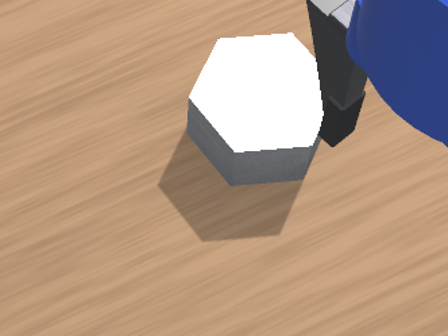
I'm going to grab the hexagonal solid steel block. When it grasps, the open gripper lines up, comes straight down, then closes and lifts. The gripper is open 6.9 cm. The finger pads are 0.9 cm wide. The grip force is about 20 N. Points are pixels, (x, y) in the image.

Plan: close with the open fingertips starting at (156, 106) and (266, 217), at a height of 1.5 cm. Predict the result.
A finger catches its edge, and pushes it aside.
